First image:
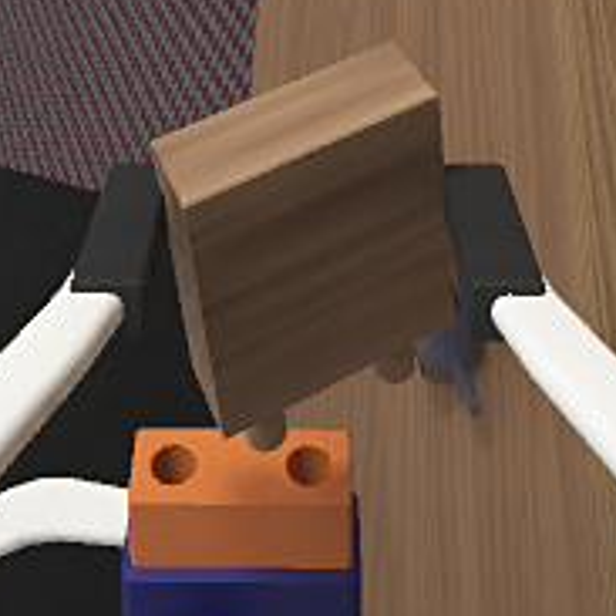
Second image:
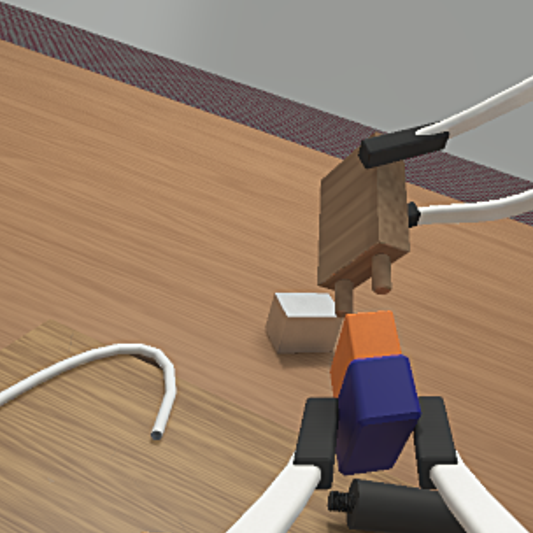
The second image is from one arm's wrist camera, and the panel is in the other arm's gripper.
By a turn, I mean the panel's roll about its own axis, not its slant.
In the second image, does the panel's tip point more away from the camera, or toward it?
toward
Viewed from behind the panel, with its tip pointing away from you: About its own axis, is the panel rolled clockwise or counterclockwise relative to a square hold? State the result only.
counterclockwise
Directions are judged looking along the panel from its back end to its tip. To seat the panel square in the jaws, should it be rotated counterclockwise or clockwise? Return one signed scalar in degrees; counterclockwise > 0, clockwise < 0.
-25
